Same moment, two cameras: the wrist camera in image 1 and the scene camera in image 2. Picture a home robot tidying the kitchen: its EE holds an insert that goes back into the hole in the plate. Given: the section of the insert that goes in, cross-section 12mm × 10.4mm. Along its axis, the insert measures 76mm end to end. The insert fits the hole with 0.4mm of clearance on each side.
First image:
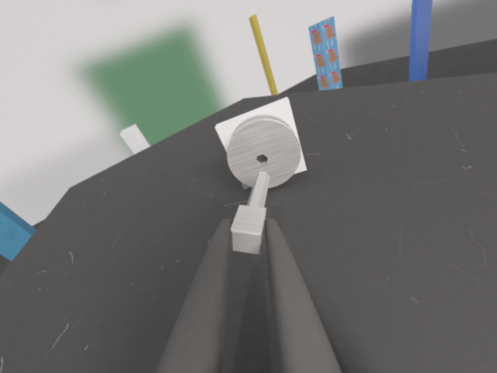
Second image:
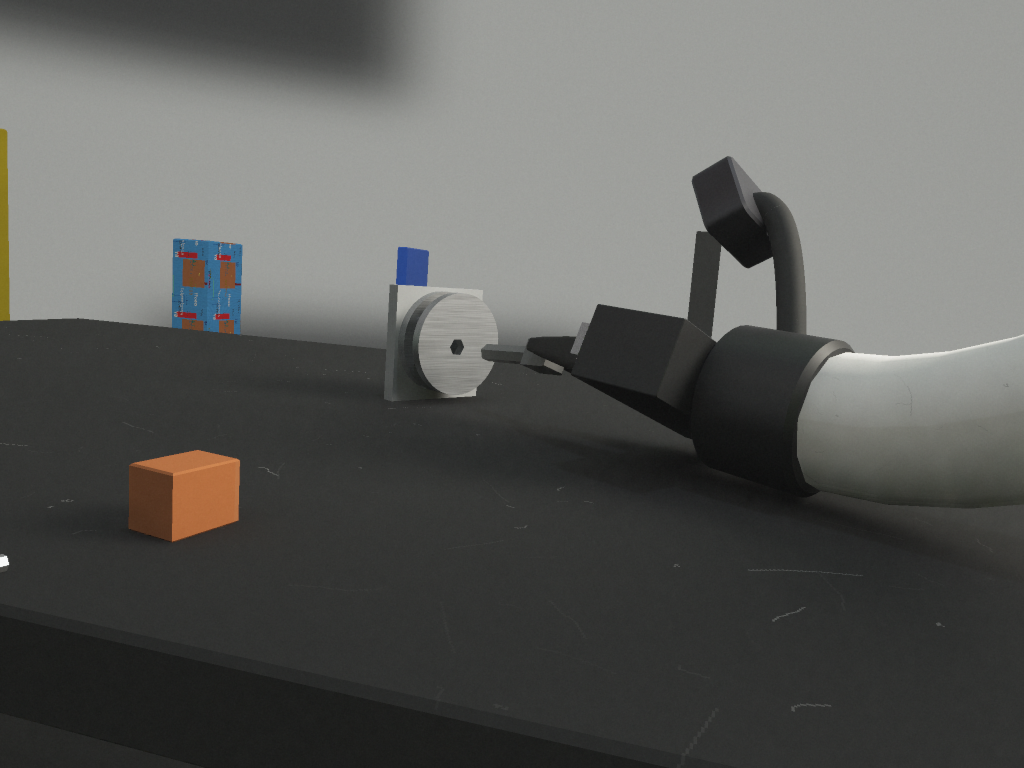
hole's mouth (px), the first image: (261, 160)
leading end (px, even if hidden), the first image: (263, 176)
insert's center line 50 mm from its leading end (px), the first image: (253, 213)
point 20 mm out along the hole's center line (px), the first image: (262, 169)
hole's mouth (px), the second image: (457, 347)
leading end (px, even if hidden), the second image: (487, 352)
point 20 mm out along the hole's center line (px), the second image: (475, 350)
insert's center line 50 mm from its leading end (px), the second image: (530, 355)
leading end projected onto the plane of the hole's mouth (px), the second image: (456, 347)
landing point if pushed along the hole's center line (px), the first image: (261, 160)
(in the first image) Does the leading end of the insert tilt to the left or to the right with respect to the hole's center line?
right
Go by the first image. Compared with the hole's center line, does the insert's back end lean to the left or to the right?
left
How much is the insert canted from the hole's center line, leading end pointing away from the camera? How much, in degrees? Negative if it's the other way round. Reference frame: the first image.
2
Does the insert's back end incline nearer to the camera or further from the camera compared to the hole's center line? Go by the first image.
nearer
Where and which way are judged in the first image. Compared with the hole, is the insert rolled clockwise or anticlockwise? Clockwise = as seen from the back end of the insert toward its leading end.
clockwise
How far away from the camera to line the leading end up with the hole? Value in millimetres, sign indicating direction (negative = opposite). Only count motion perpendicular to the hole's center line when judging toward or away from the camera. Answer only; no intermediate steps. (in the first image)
0.0
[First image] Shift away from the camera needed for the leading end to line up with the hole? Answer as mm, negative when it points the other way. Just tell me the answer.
0.0
